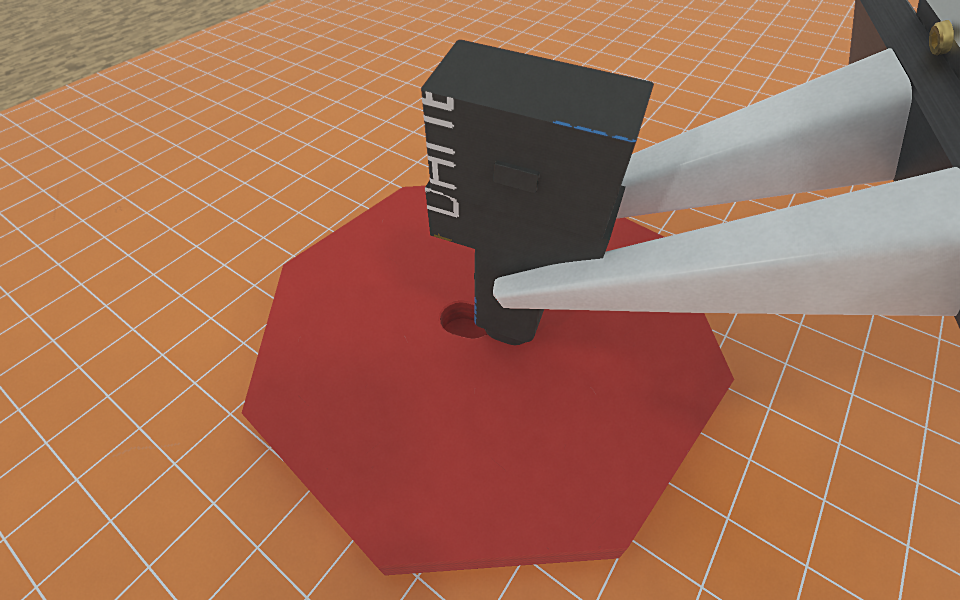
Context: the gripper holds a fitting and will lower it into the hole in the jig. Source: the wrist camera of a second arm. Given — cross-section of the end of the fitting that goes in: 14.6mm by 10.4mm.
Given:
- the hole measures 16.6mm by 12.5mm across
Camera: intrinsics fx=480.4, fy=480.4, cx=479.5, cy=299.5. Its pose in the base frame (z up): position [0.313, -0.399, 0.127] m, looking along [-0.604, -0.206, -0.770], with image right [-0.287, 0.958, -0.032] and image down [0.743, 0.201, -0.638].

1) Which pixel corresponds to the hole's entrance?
[466, 319]
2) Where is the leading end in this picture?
[507, 328]
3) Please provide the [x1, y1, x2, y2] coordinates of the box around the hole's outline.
[440, 301, 493, 337]
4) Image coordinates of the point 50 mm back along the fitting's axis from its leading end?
[522, 209]
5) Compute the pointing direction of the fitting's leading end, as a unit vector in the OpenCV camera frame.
[-0.01, 0.55, 0.84]
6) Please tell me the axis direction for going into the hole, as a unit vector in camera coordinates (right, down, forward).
[0.03, 0.64, 0.77]
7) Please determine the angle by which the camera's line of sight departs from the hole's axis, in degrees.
38°
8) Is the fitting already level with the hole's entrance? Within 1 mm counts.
Yes
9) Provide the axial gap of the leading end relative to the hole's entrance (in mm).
0.9 mm
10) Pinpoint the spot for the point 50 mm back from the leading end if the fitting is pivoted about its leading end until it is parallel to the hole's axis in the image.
[511, 191]
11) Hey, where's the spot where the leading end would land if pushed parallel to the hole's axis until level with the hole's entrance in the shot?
[507, 330]
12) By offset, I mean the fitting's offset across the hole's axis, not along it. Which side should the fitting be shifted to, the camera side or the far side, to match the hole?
The far side, 4.7 mm.
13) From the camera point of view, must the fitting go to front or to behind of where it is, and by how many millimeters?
To behind, 4.7 mm
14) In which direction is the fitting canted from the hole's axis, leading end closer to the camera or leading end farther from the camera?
Farther
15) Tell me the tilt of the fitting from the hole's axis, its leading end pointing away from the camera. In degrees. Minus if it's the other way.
7
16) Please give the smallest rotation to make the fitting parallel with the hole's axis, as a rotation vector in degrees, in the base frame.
[4, -5, 0]
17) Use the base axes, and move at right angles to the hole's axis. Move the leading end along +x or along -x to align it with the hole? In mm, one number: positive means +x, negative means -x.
-0.8
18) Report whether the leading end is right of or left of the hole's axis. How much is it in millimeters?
Right, 12.3 mm
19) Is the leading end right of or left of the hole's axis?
Right
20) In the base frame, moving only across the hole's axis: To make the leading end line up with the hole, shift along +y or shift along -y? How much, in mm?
-y, 13.1 mm
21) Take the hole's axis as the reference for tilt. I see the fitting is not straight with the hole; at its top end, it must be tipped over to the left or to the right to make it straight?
It must be tipped to the left.
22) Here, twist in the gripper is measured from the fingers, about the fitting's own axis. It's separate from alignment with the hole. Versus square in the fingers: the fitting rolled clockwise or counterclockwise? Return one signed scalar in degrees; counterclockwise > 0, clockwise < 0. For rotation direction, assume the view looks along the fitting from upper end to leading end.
-12
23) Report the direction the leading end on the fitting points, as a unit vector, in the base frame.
[-0.09, -0.08, -0.99]
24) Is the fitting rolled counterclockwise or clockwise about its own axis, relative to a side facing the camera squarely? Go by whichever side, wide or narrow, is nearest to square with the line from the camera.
Clockwise
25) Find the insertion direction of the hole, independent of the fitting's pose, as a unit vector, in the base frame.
[0.00, 0.00, -1.00]
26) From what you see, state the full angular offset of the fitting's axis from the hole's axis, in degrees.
7°
